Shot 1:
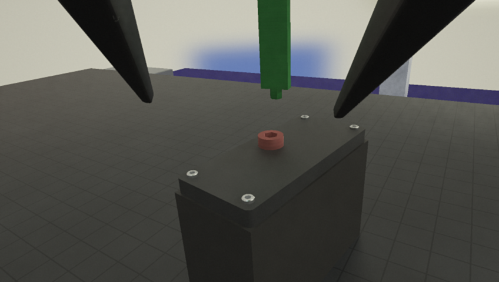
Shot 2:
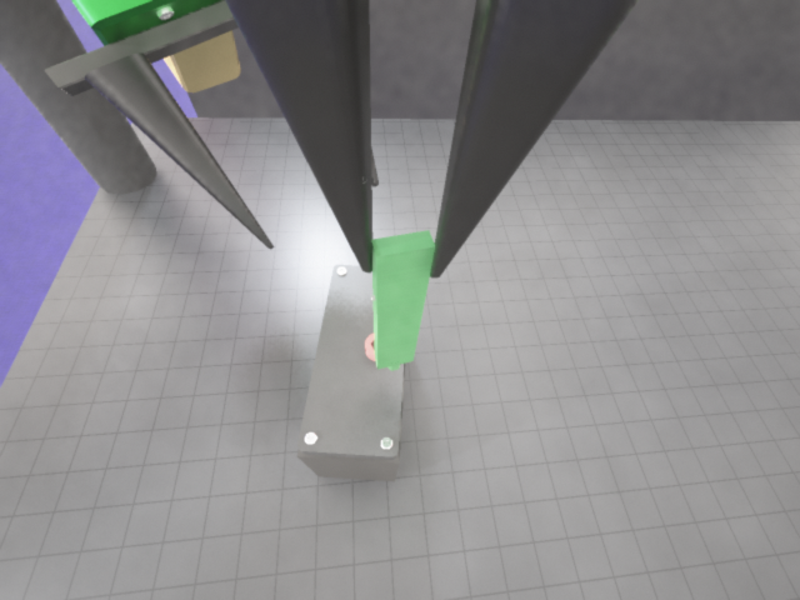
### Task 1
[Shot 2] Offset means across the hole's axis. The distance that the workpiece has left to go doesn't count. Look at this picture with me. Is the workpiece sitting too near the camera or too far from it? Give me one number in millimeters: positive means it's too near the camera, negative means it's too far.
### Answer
+17 mm

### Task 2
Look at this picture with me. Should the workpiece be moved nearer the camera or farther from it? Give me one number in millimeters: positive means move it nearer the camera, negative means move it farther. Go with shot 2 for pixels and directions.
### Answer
-17 mm

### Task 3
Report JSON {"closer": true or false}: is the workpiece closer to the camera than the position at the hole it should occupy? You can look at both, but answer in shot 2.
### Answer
{"closer": true}

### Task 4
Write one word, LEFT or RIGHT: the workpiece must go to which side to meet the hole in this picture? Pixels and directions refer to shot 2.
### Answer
LEFT

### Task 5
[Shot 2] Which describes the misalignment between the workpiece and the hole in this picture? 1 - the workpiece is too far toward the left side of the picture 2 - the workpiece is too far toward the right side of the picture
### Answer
2

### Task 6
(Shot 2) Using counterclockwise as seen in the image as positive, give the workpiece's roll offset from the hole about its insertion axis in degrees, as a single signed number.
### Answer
19

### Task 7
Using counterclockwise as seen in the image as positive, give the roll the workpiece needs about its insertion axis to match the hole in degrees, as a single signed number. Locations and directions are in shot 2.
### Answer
-19
